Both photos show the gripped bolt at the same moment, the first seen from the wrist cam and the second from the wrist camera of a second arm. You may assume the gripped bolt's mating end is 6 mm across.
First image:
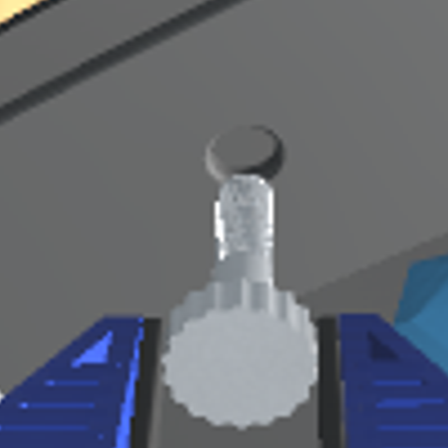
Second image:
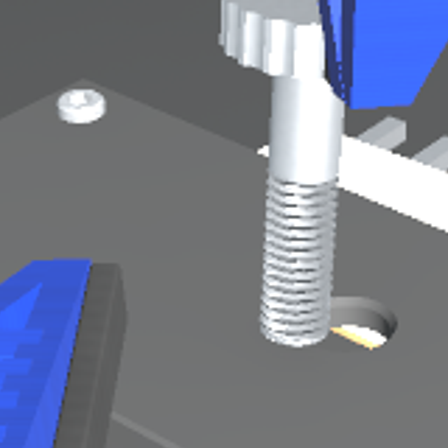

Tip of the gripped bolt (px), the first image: (245,195)
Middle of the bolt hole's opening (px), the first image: (244,157)
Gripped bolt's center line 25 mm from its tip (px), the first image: (240,339)
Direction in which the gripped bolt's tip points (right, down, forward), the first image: [-0.01, -0.64, 0.77]
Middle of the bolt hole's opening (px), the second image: (347,323)
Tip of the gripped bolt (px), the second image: (294,331)
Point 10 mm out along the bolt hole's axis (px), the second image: (345,223)
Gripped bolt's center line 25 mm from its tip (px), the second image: (311,50)
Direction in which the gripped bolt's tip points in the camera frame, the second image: [-0.09, 0.88, 0.46]
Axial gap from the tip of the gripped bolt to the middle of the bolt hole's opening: 1 mm
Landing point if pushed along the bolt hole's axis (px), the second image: (294,336)
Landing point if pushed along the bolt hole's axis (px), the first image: (245,192)

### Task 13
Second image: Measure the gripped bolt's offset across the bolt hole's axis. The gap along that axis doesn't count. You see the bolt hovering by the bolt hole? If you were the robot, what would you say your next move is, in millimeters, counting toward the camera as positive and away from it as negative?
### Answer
-2 mm

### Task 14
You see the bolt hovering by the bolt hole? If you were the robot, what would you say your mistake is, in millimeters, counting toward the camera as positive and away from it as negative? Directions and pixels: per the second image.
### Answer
+2 mm

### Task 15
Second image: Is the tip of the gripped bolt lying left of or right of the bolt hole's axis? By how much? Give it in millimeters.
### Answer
Left, 5 mm

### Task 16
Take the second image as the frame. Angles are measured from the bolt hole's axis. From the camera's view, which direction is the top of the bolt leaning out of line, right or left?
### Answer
Right

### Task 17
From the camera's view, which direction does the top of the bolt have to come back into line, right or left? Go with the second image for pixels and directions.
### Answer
Left

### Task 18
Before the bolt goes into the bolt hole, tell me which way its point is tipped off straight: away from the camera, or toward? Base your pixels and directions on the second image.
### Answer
Toward
